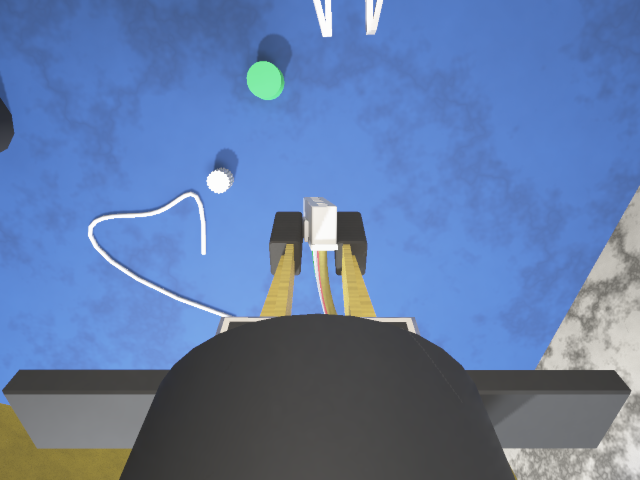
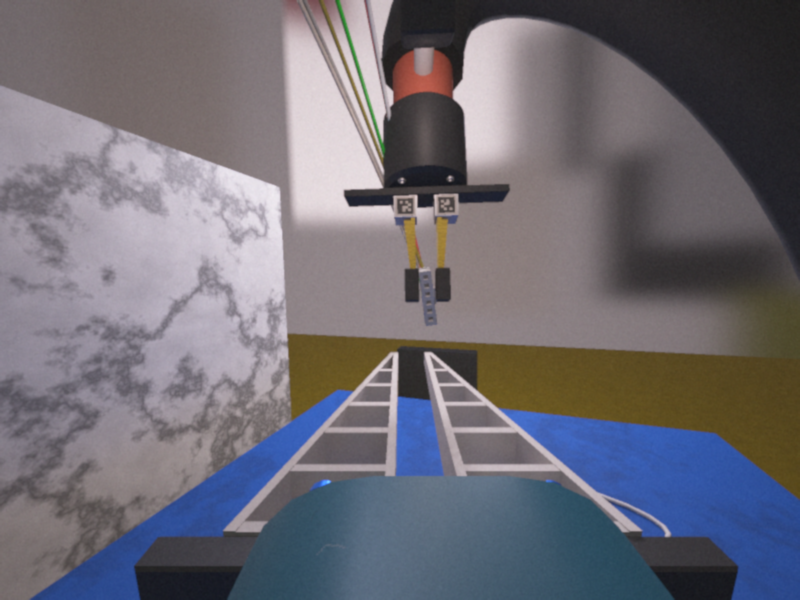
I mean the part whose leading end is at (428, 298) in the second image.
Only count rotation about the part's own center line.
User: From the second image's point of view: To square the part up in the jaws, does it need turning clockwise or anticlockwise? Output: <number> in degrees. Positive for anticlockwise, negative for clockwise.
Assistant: -6
